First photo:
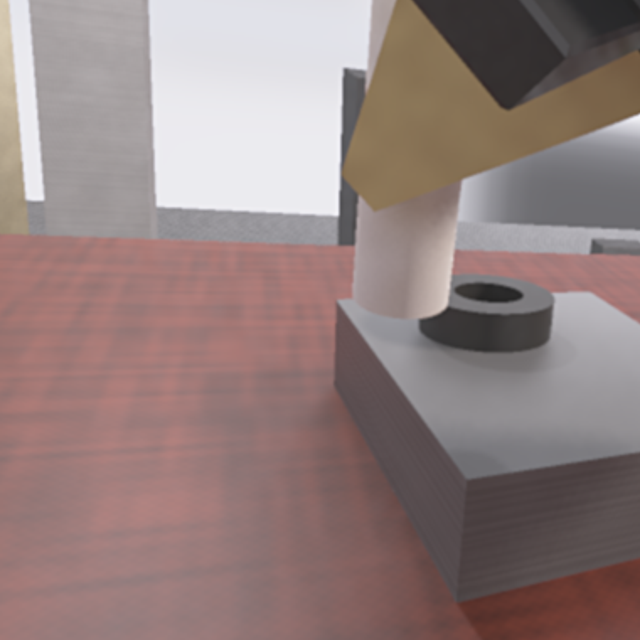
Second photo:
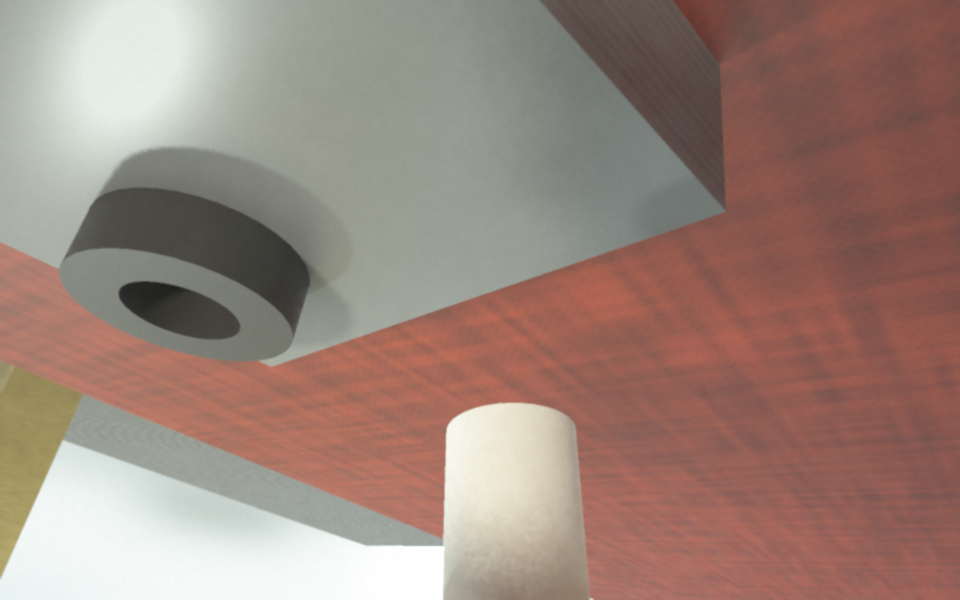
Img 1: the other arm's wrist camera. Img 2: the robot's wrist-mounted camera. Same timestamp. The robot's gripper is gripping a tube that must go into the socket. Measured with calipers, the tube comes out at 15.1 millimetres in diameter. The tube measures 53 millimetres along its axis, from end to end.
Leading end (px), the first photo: (400, 297)
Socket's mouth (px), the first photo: (489, 292)
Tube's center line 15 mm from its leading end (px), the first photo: (408, 213)
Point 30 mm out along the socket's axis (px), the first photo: (500, 157)
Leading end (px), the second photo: (511, 432)
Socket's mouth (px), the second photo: (180, 312)
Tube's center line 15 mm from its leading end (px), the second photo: (514, 564)
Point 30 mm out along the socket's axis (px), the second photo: (85, 551)
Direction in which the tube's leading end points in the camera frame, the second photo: [0.00, -0.81, 0.58]
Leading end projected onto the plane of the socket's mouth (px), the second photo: (520, 352)
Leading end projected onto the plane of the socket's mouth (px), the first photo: (397, 355)
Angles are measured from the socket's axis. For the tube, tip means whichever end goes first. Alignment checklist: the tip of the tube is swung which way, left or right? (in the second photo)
left
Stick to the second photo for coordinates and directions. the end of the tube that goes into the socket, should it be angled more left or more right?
right
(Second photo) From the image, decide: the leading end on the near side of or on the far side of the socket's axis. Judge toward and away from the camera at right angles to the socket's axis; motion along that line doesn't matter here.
Near side
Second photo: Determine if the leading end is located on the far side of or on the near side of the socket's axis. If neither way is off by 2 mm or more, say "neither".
Near side
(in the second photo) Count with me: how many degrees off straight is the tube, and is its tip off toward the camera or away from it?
8 degrees, away from the camera.
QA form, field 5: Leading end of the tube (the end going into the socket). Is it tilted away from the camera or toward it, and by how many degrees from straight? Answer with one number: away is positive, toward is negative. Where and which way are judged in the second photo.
8°
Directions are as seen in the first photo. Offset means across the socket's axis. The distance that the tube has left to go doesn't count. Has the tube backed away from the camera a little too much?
No
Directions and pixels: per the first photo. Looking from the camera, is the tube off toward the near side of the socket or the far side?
Near side
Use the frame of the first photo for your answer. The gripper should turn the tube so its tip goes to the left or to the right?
So the tip goes to the right.
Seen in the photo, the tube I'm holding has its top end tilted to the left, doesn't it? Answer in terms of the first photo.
No
